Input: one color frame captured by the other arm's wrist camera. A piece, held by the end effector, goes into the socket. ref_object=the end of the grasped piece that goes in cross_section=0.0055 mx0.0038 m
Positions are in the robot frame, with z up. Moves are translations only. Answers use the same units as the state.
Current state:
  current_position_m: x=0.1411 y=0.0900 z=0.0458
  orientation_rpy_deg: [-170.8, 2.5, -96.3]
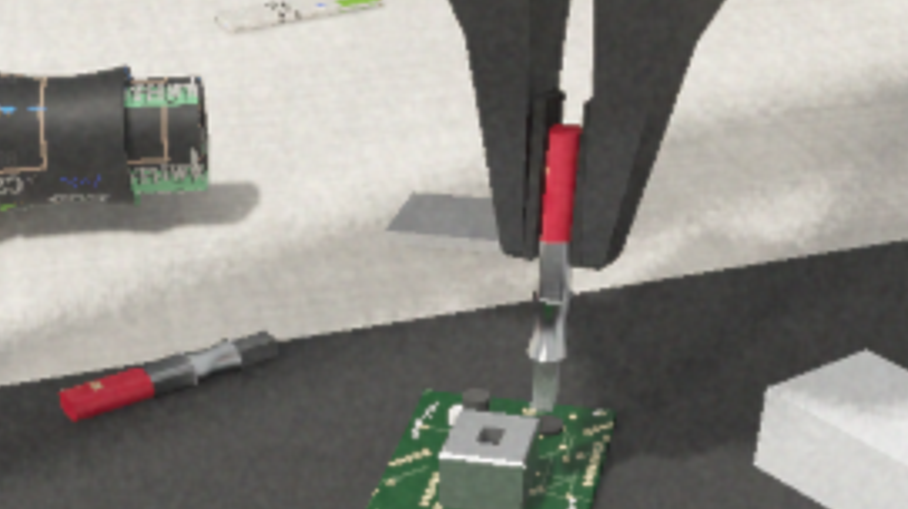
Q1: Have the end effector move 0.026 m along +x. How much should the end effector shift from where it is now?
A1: x=0.0260 y=0.0000 z=0.0000
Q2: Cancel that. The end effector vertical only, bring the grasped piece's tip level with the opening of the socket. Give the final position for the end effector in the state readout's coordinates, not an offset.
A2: x=0.1411 y=0.0900 z=0.0408
